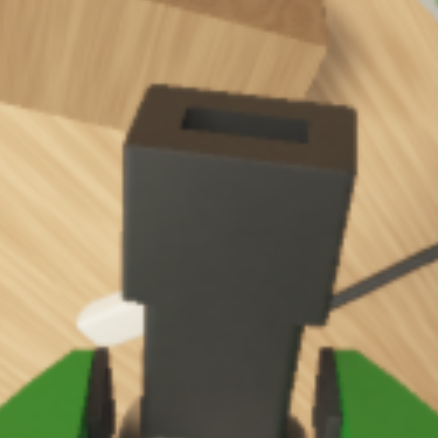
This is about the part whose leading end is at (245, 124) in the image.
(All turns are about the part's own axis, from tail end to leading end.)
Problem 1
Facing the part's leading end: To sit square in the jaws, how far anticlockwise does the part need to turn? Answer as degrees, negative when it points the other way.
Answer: 7
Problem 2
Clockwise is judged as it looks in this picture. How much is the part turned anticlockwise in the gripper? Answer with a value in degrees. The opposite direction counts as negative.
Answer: -7
